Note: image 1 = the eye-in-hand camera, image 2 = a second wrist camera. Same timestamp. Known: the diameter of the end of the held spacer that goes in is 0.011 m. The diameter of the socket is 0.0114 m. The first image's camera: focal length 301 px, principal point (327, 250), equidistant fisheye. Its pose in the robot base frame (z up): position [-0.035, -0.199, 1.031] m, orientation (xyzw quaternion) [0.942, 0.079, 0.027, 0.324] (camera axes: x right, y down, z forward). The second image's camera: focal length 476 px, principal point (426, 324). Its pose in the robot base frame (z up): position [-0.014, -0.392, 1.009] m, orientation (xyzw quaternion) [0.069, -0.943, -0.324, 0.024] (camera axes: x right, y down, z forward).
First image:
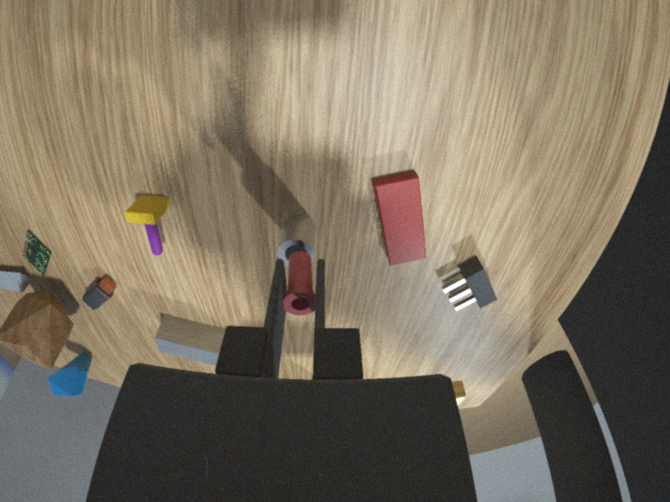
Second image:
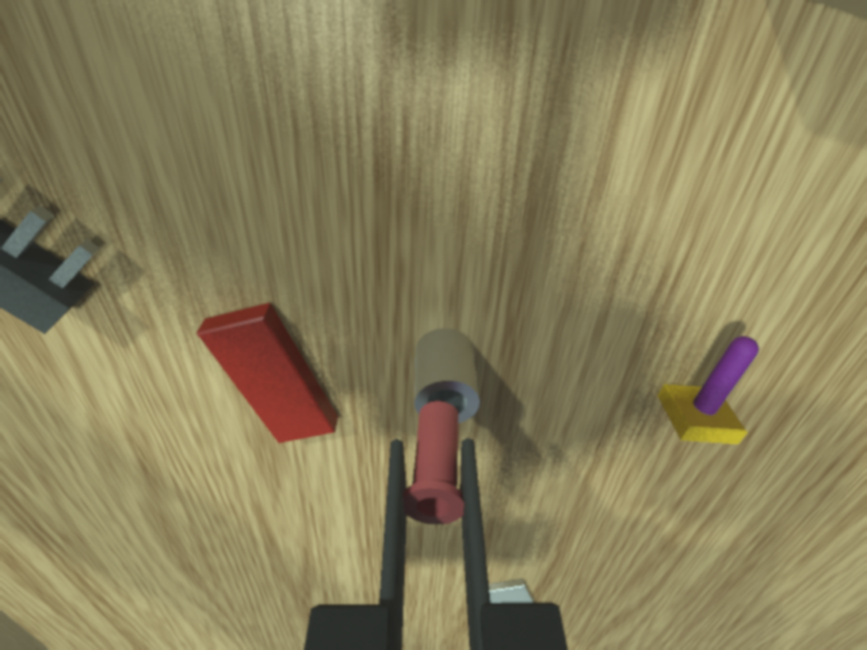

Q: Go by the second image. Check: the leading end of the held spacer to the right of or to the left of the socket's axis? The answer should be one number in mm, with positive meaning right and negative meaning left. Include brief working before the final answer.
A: Tip at (439, 415), socket at (446, 403)
Gap along the axis ≈ 4.3 mm
Pushed straight in, it lands at (438, 403)
Its miss has a component of 8.2 px left
Scale that way ≈ 3.52 px/mm
Offset = 8.2 / 3.52 = 2.3 mm
Final answer: -2.3
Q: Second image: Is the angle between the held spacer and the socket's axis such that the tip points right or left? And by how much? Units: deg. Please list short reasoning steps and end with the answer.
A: Tip at (439, 415)
20 mm back along its center line: (435, 477)
If it were straight, that would be at (440, 478)
The difference has a component of 5.7 px left
At about 4.1 px/mm, that's 5.7 / 4.1 = 1.4 mm
Its tail end leans asin(1.4 / 20) = 4° that way, so its tip points right
Final answer: right, 4°
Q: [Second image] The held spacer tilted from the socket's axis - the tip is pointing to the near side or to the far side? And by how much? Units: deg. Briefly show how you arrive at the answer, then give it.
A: If it were straight, the held spacer would be seen about 49° from end-on
It's seen about 48° from end-on
Its tail end leans 49 - 48 = 1° to the near side, so its tip points to the far side
Final answer: far side, 1°
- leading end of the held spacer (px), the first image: (300, 260)
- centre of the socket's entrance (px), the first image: (296, 254)
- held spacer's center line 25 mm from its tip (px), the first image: (300, 298)
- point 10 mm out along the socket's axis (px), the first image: (294, 267)
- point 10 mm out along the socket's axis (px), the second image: (448, 431)
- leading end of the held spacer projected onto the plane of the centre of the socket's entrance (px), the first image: (300, 254)
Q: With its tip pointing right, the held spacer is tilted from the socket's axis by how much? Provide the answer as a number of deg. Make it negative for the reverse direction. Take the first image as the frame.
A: -4
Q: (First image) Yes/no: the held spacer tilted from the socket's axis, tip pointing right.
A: no
